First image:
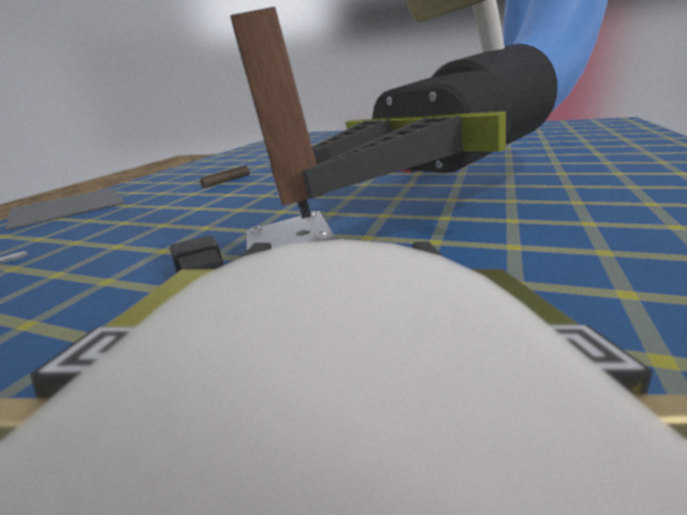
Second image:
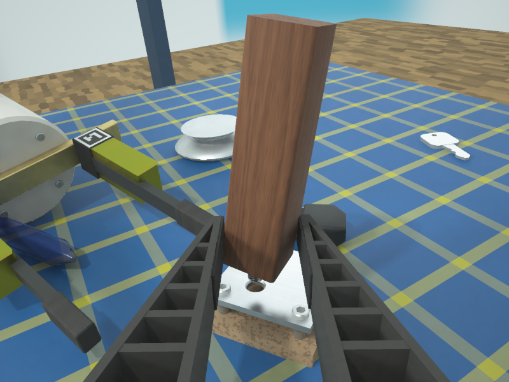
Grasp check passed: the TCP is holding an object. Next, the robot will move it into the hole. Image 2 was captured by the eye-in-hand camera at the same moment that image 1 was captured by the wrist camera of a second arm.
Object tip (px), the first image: [306, 217]
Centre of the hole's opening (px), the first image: [303, 232]
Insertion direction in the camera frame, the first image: [0.19, 0.88, 0.44]
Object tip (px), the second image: [255, 277]
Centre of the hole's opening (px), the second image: [255, 285]
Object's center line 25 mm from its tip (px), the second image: [263, 224]
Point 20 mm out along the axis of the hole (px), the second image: [254, 243]
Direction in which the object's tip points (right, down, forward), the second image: [-0.11, 0.87, 0.48]
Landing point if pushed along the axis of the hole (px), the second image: [255, 292]
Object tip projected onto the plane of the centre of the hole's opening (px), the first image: [309, 229]
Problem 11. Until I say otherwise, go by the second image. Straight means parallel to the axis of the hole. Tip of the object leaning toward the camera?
No
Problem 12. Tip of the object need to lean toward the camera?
Yes
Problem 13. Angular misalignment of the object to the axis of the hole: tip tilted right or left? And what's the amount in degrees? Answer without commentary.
8° left
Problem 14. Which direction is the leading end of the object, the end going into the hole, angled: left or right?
left
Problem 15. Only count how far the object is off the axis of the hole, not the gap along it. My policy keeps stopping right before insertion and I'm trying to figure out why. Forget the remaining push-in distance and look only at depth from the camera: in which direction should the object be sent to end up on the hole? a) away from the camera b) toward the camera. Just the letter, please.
a
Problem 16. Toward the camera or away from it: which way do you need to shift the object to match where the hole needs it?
Away
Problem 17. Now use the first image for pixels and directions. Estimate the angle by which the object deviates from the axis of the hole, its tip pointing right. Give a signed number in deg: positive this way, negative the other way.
0
